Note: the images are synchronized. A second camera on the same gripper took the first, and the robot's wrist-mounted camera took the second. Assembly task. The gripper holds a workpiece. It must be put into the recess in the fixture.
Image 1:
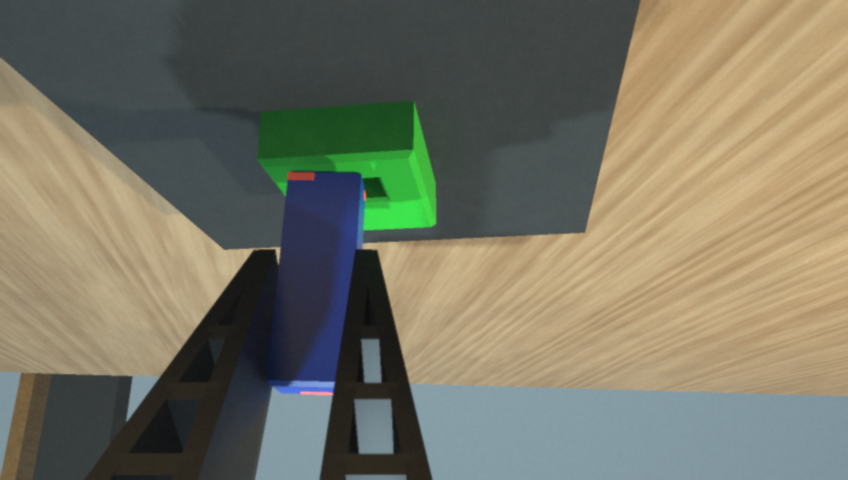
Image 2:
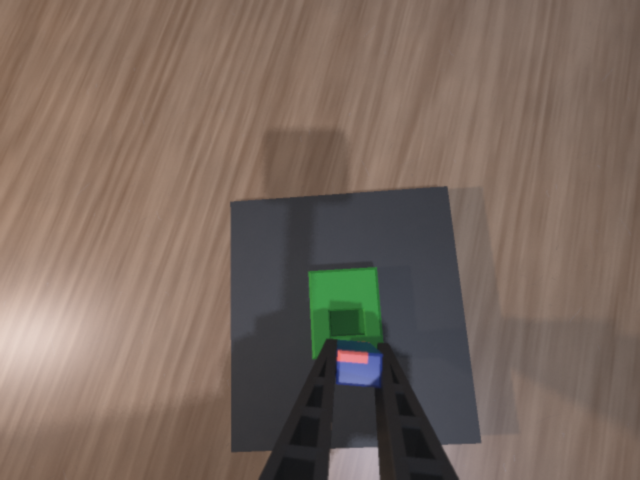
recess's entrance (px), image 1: (348, 191)
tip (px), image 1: (328, 180)
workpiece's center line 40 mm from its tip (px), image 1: (313, 366)
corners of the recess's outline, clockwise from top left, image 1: (307, 182), (377, 178), (387, 200), (321, 203)
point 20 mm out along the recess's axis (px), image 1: (345, 273)
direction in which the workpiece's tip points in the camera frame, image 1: [0.03, -0.94, 0.35]
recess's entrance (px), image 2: (347, 322)
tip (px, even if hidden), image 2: (351, 352)
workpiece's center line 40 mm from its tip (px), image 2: (358, 367)
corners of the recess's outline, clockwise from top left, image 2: (329, 311), (363, 309), (365, 334), (331, 336)
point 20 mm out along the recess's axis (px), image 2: (348, 324)
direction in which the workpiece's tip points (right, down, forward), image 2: [0.03, 0.19, 0.98]
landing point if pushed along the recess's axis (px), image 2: (351, 351)
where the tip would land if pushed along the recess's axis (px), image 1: (329, 166)
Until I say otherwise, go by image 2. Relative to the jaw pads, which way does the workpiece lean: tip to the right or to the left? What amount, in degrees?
left, 1°
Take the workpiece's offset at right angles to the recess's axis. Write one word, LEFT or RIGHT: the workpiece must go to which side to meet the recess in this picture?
LEFT
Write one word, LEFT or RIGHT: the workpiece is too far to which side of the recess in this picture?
RIGHT
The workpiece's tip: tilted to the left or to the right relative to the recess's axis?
left
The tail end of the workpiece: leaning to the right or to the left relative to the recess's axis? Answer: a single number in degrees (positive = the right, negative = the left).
2
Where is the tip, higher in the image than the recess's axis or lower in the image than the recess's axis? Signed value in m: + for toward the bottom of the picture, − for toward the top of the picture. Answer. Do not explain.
0.0134
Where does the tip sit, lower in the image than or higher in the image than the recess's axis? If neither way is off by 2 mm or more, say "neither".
lower
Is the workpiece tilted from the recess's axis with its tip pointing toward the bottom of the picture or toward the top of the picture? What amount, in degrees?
0°
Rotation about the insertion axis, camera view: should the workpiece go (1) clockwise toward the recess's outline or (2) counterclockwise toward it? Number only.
2
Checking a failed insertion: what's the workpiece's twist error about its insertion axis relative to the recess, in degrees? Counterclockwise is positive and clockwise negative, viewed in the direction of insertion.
-7°
